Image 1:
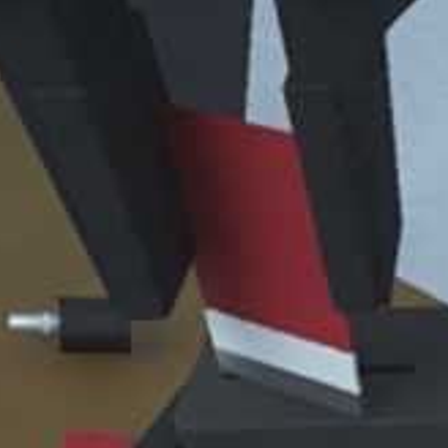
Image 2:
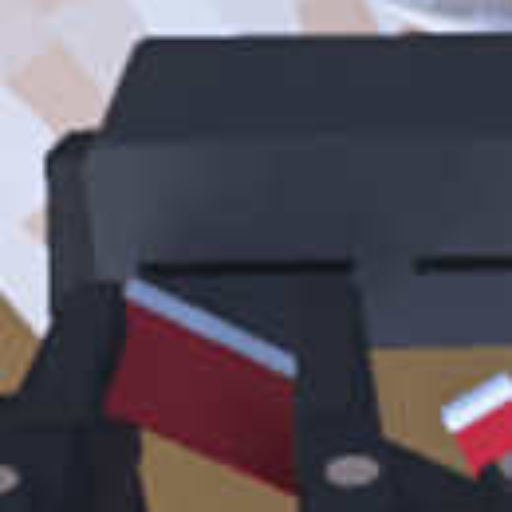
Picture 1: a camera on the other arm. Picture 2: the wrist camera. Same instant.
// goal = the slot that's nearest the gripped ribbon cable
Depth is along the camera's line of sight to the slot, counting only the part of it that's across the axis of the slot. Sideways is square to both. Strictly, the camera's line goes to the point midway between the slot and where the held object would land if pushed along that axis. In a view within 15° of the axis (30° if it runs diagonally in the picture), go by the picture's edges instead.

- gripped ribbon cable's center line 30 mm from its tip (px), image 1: [245, 188]
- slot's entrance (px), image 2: [248, 269]

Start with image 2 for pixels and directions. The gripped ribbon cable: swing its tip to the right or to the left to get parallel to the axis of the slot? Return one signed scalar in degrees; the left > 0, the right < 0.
0
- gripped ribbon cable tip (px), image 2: [225, 313]

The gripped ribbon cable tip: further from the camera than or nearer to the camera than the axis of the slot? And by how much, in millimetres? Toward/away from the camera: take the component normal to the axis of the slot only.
further, 6 mm
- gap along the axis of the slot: 1 mm
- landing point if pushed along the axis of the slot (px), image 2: [226, 311]
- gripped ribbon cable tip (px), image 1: [290, 391]
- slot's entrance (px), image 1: [320, 370]
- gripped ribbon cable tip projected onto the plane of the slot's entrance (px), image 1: [291, 395]
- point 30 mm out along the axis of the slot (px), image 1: [275, 176]

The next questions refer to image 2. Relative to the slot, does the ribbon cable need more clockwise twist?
No.

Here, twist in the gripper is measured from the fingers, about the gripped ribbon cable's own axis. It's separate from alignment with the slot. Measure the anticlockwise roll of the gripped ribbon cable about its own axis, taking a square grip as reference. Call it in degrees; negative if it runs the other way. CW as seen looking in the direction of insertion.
-31
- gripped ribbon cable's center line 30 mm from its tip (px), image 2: [211, 419]
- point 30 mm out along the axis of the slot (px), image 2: [234, 384]

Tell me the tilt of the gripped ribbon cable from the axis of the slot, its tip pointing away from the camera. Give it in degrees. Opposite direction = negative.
+3

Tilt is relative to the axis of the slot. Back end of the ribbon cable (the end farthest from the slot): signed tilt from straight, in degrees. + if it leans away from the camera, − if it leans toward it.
-3°

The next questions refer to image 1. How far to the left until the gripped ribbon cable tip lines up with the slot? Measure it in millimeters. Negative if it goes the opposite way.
-5
